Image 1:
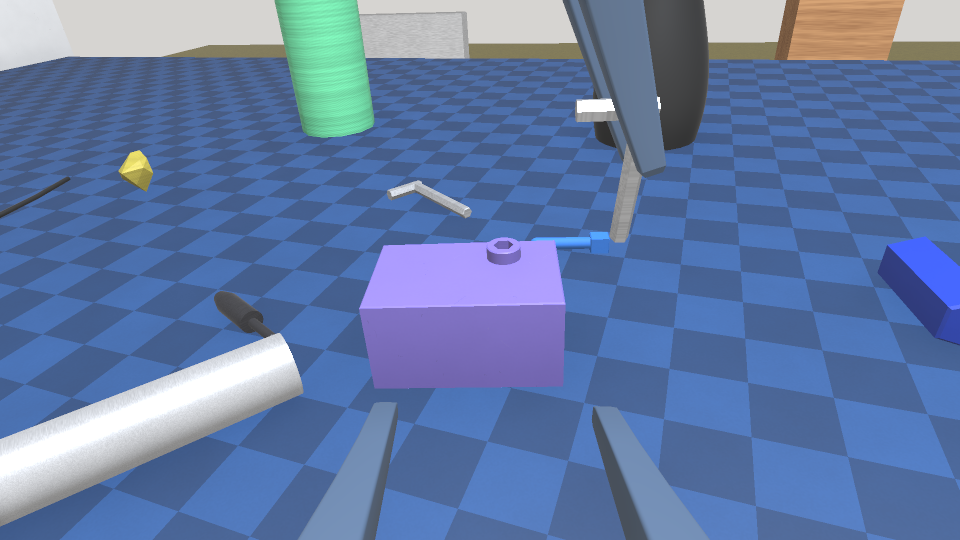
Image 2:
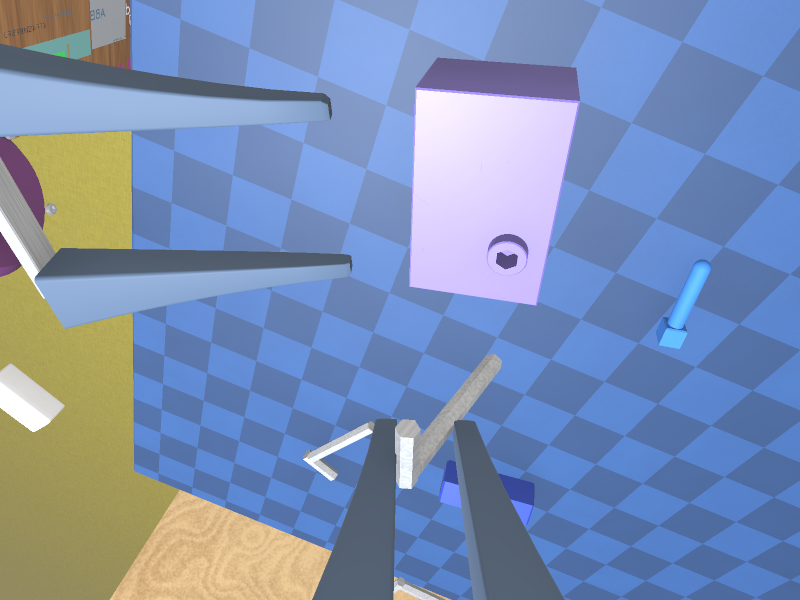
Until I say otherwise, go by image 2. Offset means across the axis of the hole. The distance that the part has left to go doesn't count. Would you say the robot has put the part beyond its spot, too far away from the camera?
Yes
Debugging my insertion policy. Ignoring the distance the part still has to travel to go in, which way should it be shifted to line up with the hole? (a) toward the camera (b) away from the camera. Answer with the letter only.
a
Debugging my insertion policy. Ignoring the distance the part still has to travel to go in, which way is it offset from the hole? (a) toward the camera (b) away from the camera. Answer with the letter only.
b
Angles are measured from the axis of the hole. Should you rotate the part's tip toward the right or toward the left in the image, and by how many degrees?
Toward the left, 21.5°
